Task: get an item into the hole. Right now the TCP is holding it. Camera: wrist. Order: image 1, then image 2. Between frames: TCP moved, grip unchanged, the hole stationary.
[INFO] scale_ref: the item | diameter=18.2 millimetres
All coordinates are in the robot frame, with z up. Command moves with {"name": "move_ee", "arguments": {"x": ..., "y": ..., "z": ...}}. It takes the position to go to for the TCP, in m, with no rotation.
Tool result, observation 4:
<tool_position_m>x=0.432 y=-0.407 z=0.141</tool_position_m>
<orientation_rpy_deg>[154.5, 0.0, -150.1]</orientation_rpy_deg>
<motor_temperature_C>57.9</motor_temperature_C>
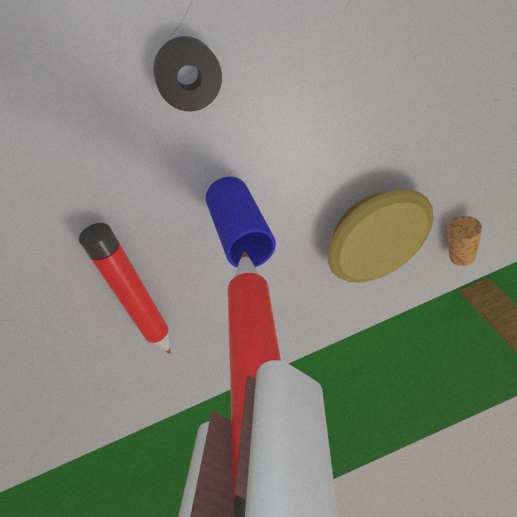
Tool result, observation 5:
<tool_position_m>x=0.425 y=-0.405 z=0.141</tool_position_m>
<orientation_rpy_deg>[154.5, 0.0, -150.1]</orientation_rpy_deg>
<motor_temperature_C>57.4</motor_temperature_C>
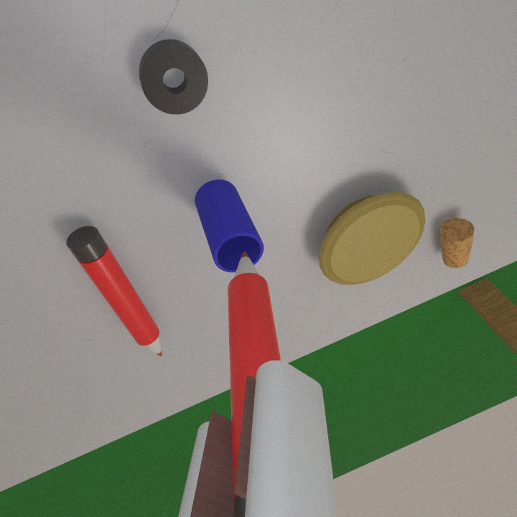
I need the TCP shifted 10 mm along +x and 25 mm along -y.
{"name": "move_ee", "arguments": {"x": 0.435, "y": -0.430, "z": 0.141}}

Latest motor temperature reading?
57.4 C

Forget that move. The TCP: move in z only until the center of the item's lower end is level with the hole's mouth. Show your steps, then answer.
Now at x=0.425 y=-0.405 z=0.141
Move by x=0.000 y=0.000 z=-0.002
x: 0.425 + 0.000 = 0.425
y: -0.405 + 0.000 = -0.405
z: 0.141 - 0.002 = 0.139
Answer: {"name": "move_ee", "arguments": {"x": 0.425, "y": -0.405, "z": 0.139}}
